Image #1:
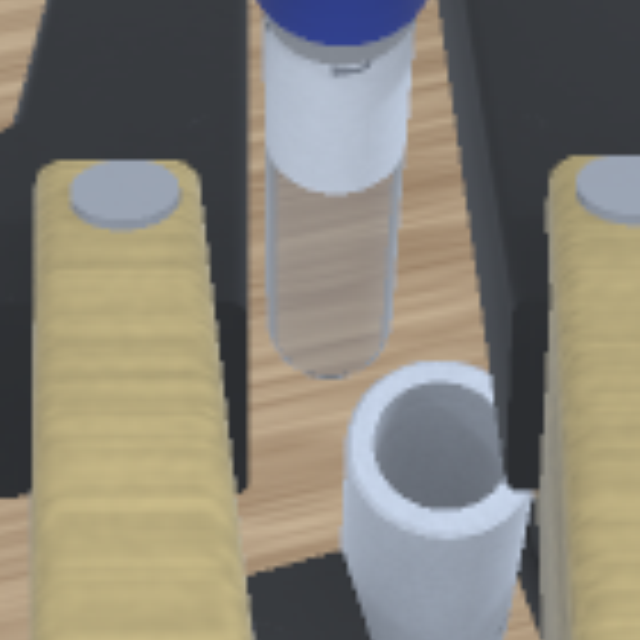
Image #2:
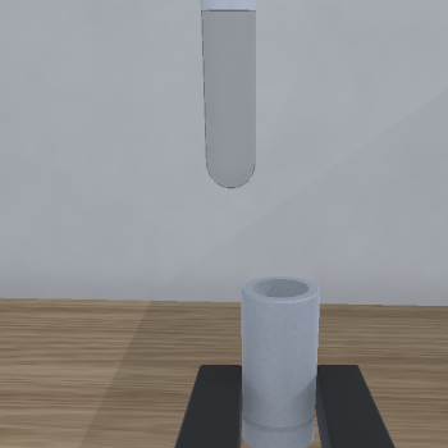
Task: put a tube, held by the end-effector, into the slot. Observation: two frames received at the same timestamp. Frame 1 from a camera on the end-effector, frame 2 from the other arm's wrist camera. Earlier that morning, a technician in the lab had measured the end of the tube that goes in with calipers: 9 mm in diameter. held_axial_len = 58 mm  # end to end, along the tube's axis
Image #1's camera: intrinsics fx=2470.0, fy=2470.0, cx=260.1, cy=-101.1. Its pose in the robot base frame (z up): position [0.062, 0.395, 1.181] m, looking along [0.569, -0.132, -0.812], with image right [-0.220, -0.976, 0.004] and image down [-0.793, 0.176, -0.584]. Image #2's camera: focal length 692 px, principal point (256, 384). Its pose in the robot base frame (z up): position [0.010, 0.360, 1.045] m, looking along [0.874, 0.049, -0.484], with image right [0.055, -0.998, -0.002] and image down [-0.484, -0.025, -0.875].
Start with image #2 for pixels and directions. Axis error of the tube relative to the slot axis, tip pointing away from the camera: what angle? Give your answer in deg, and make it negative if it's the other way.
0
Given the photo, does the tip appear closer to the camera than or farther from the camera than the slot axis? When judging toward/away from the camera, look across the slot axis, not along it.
Farther
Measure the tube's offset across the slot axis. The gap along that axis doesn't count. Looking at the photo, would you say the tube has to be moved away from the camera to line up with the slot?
No
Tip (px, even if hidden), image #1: (328, 345)
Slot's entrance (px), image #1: (442, 444)
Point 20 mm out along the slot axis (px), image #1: (457, 324)
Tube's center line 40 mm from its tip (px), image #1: (338, 32)
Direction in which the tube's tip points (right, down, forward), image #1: [0.01, 0.62, 0.79]
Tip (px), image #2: (231, 187)
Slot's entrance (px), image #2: (280, 288)
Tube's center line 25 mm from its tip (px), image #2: (228, 35)
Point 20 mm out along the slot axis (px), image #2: (282, 182)
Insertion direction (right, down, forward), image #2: [0.00, 0.89, 0.45]
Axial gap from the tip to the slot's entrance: 18.8 mm
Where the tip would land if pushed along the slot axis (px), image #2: (232, 285)
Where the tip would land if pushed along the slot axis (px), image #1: (324, 457)
